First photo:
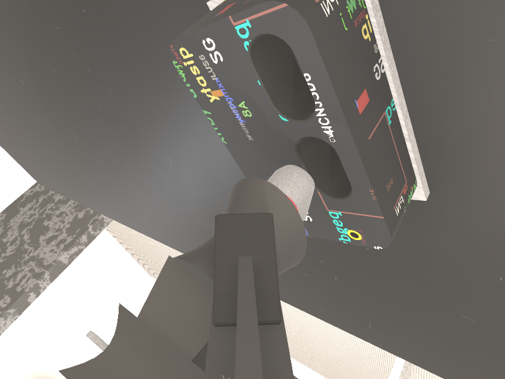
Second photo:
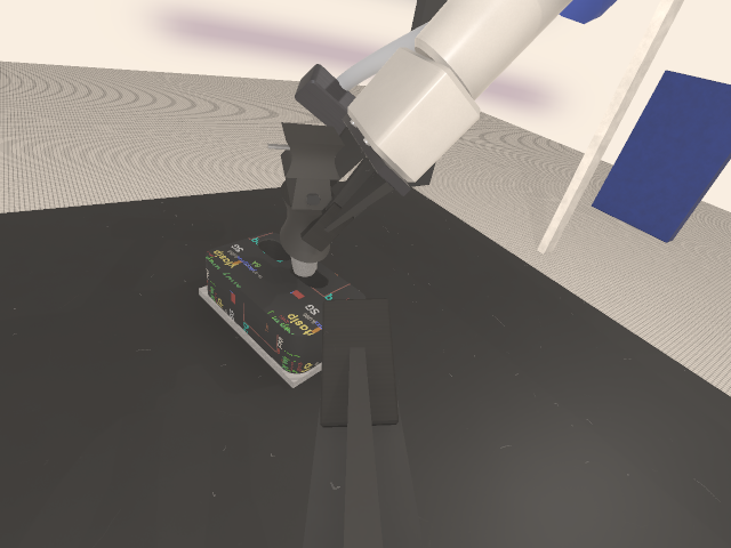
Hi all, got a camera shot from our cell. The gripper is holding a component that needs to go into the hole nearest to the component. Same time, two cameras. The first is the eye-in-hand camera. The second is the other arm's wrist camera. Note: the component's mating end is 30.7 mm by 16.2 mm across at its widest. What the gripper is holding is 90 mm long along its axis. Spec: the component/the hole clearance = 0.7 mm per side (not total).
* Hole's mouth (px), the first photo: (323, 170)
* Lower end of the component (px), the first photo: (296, 188)
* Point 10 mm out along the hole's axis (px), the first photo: (311, 188)
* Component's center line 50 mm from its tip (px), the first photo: (217, 294)
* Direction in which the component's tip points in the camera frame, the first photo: [0.57, -0.68, 0.47]
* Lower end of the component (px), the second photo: (303, 265)
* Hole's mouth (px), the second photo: (309, 275)
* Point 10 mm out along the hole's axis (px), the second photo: (310, 263)
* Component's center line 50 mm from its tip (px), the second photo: (307, 198)
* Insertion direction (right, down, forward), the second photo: [-0.18, 0.81, 0.56]
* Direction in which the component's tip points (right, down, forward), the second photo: [-0.14, 0.81, 0.56]
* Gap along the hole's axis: 10.9 mm
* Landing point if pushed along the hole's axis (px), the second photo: (301, 278)
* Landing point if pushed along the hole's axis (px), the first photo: (309, 169)
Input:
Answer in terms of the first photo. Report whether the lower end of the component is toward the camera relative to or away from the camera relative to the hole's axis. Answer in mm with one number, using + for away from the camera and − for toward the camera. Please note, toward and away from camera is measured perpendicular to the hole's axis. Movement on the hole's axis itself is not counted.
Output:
4.9
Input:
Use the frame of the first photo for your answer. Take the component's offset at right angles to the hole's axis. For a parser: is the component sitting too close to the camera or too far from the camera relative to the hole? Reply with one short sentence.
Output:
It is too far from the camera.
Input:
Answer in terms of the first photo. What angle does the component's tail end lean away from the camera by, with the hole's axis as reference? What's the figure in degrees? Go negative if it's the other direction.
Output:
0
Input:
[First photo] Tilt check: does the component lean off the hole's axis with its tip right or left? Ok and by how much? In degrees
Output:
Right, 2°
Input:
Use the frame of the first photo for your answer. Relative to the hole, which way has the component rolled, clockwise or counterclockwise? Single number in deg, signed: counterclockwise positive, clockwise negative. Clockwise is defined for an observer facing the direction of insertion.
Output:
-33
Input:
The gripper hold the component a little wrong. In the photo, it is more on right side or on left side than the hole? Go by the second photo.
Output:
Left side
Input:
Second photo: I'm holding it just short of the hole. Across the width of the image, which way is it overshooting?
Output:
To the left.
